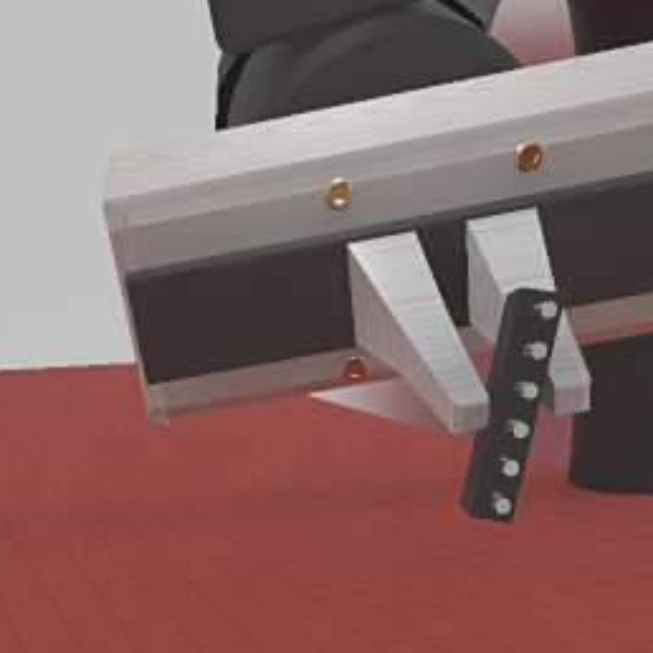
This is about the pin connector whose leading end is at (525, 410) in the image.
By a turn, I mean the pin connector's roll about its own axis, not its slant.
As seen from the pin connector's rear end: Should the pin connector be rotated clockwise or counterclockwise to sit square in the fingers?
clockwise
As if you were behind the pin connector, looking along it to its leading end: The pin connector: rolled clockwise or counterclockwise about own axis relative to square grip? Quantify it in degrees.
counterclockwise, 18°
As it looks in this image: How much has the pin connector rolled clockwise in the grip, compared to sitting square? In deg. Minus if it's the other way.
18
